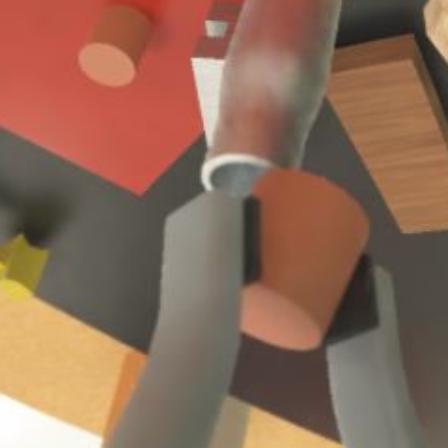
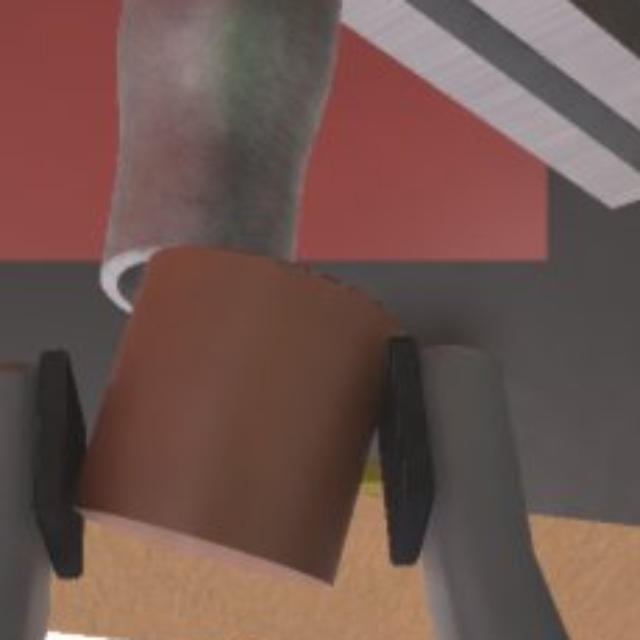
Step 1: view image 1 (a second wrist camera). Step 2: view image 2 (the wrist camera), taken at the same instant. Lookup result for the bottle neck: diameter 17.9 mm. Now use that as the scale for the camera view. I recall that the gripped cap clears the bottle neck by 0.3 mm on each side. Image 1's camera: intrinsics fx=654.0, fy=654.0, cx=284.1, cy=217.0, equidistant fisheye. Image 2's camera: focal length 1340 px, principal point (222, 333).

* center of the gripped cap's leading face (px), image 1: (311, 210)
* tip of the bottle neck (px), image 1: (247, 186)
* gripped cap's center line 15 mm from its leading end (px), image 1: (276, 278)
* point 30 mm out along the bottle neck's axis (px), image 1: (211, 334)
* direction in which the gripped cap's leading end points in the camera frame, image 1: [0.41, -0.77, 0.50]
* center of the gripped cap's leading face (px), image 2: (274, 296)
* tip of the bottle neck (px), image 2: (194, 294)
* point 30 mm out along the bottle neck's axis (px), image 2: (152, 613)
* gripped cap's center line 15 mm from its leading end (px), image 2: (224, 465)
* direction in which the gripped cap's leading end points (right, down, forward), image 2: [0.28, -0.93, 0.22]
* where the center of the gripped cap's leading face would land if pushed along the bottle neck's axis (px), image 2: (279, 251)
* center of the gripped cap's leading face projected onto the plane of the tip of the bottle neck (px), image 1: (314, 191)
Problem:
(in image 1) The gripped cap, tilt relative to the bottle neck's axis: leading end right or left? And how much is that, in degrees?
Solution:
14° right
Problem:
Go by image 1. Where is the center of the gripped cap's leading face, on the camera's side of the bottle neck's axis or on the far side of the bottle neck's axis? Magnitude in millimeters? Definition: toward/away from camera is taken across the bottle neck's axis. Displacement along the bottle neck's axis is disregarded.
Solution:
3.0 mm to the camera's side
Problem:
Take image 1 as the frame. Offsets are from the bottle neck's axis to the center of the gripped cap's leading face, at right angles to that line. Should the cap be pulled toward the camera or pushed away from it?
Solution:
pushed
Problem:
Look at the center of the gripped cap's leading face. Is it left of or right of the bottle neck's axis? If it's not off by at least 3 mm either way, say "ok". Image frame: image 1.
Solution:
right
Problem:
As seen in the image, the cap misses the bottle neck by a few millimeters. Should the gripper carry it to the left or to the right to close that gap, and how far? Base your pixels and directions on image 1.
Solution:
To the left, 12.3 mm
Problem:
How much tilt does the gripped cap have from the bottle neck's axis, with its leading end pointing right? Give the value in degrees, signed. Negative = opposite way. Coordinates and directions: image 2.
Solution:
10
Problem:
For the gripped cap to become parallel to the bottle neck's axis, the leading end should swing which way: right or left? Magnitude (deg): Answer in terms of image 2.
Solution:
10° left
